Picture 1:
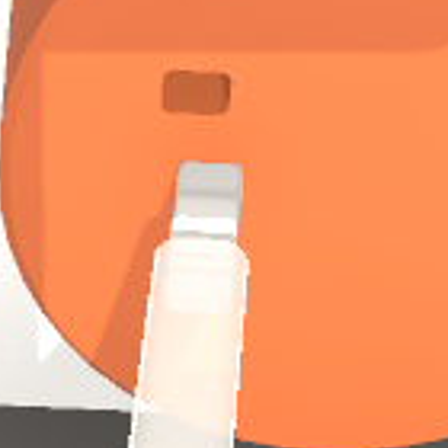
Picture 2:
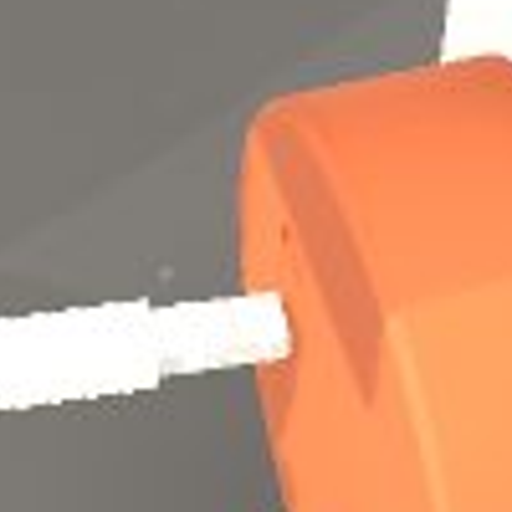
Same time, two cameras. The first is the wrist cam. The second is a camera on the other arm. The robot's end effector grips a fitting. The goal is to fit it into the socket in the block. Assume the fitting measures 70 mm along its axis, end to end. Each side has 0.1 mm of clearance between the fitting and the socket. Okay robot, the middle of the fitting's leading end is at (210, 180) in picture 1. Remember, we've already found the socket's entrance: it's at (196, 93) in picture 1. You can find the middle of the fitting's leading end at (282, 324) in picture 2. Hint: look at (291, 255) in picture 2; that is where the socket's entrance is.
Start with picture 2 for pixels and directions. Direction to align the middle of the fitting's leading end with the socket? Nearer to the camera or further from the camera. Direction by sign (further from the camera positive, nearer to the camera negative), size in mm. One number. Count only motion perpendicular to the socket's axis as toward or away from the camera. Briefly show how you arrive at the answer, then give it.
Picture 2: tip at (282, 324), socket at (291, 255)
Picture 1: tip at (210, 180), socket at (196, 93)
Let g be the gap along the axis, d the offset away from picture 2's camera, and s the offset downward in picture 2
s ≈ 5.5 mm
In picture 2 it looks 2.1 mm out along the axis: 0.98 g + 0.2 d = 2.1
In picture 1 it looks 1.0 mm across the axis (right is positive): -0.63 d + 0.78 s = 1.0
Solving: g = 1.1 mm, d = 5.2 mm
Answer: -5.2
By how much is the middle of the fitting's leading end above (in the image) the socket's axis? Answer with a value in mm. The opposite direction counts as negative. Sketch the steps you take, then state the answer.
Tip at (282, 324), socket at (291, 255)
Gap along the axis ≈ 1.1 mm
Pushed straight in, it lands at (294, 321)
Its miss has a component of 65.4 px toward the bottom of the picture
Scale that way ≈ 11.82 px/mm
Offset = 65.4 / 11.82 = 5.5 mm
Answer: -5.5
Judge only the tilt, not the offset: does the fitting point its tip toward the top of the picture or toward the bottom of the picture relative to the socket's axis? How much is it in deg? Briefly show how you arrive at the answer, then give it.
Tip at (282, 324)
20 mm back along its center line: (52, 357)
If it were straight, that would be at (56, 375)
The difference has a component of 18.3 px toward the top of the picture
At about 11.84 px/mm, that's 18.3 / 11.84 = 1.5 mm
Its rear end leans asin(1.5 / 20) = 4° that way, so its tip points toward the bottom of the picture
Answer: Down, 4°
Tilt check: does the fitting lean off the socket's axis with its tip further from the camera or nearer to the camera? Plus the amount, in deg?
Nearer, 2°
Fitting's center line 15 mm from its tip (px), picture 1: (197, 298)
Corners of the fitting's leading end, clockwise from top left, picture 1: (179, 160), (242, 163), (241, 201), (178, 197)
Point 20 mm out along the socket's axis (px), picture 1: (200, 254)
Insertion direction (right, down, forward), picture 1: [0.00, -0.74, 0.67]
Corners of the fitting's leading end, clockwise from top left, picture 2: (276, 288), (289, 335), (287, 361), (275, 314)
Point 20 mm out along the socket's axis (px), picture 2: (62, 306)
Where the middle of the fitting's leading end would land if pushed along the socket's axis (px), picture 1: (210, 173)
